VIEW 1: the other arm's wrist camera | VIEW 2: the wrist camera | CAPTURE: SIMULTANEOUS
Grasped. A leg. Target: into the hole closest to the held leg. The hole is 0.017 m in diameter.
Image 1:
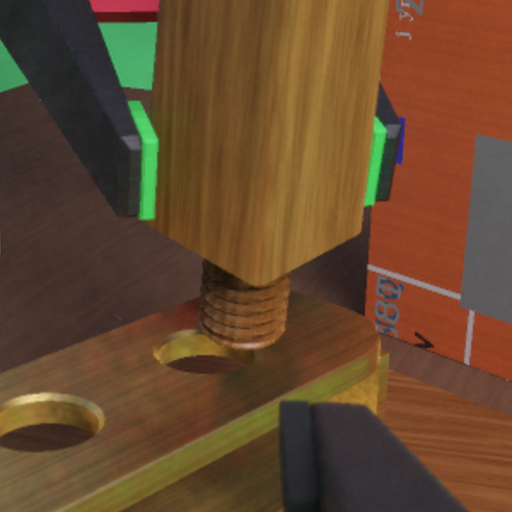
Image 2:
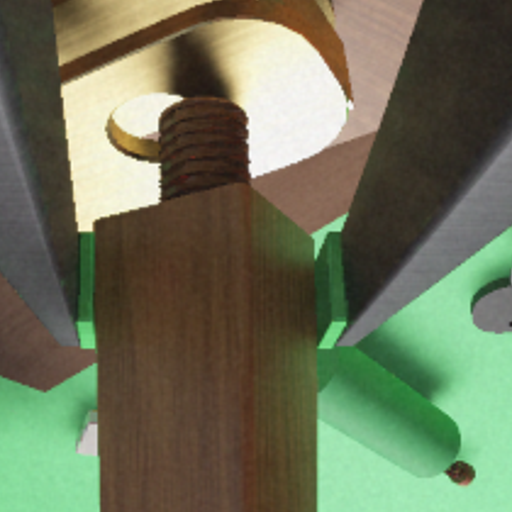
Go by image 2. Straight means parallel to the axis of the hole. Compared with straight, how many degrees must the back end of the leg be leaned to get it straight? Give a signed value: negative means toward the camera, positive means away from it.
-12°
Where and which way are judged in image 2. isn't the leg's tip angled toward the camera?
yes
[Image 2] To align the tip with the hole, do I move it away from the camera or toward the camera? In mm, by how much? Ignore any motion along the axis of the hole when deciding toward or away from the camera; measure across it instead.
Away, 4.8 mm
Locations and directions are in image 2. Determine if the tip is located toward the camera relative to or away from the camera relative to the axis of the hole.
Toward
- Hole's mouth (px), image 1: [206, 350]
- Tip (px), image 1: [241, 325]
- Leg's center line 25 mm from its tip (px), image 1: [253, 205]
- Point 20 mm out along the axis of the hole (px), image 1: [207, 242]
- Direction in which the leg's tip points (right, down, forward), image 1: [-0.09, 0.83, 0.55]
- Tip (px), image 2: [203, 117]
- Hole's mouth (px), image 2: [158, 129]
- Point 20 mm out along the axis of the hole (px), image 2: [158, 221]
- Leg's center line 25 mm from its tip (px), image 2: [207, 252]
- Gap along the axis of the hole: 1.6 mm
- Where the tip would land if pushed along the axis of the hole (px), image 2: [203, 110]
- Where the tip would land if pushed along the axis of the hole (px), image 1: [240, 334]
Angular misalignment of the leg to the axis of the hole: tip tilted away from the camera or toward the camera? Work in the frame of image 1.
Away
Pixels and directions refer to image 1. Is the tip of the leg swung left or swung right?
It's swung left.
